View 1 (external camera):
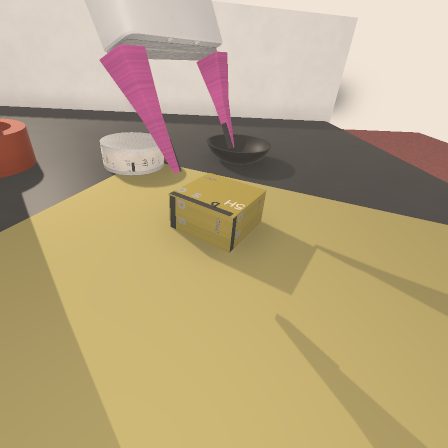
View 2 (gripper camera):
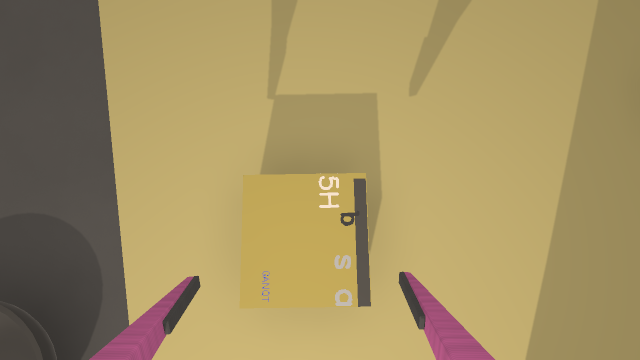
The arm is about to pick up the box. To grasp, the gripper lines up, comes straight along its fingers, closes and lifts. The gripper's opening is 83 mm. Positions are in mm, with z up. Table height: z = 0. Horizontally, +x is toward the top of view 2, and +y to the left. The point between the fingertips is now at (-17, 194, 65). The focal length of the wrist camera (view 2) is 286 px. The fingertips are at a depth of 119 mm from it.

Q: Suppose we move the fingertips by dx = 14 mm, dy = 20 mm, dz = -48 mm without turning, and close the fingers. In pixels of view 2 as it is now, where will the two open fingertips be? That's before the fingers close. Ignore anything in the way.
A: (202, 239) and (341, 237)

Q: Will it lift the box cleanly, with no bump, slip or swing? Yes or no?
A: No

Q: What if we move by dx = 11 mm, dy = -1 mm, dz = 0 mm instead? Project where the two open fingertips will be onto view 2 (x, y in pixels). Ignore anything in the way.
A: (204, 254) and (400, 250)

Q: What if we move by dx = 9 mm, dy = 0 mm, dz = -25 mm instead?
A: (221, 252) and (384, 249)

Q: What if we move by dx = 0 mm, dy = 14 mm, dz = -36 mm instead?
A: (201, 268) and (355, 265)

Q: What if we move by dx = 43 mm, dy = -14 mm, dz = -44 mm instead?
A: (260, 190) and (400, 187)
